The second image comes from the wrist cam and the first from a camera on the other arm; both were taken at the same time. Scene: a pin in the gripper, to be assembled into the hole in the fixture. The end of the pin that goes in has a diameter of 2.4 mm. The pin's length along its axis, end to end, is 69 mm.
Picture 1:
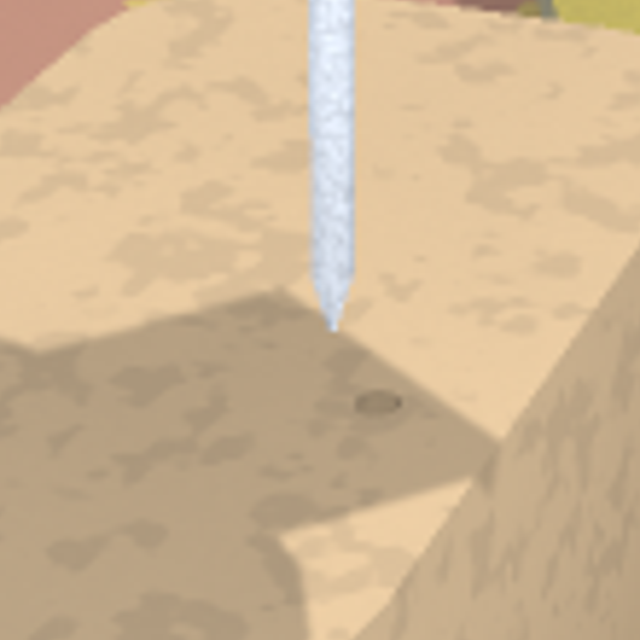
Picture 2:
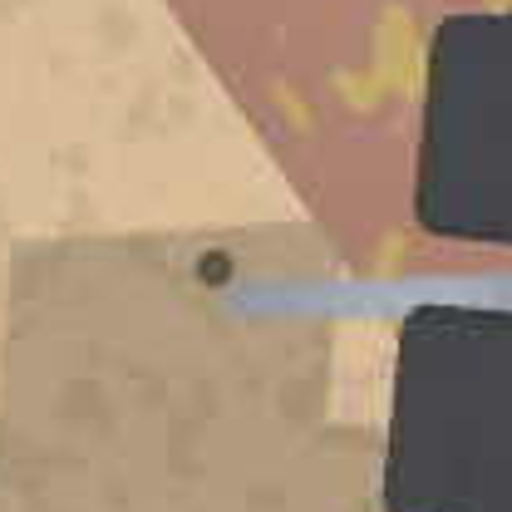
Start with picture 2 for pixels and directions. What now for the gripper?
Tilt the pin's tail end 4 degrees toward the bottom of the picture, pivoting on its tip. Shift the pin 2 mm toward the top of the picture and 1 mm further from the camera. Then slide it straight in.
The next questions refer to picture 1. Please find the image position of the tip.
(332, 331)
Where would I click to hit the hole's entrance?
(377, 403)
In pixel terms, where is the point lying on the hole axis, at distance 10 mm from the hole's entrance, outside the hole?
(368, 252)
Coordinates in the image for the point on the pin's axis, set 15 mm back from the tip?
(331, 91)
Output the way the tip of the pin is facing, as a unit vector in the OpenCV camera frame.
[-0.04, 0.87, 0.48]
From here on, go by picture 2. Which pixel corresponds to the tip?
(224, 301)
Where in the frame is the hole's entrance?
(214, 268)
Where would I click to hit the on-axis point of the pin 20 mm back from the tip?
(332, 299)
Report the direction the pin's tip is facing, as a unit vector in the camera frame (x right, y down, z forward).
[-0.22, 0.04, 0.97]
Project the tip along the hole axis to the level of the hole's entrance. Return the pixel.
(201, 297)
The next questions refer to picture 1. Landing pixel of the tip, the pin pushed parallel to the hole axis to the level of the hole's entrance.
(337, 406)
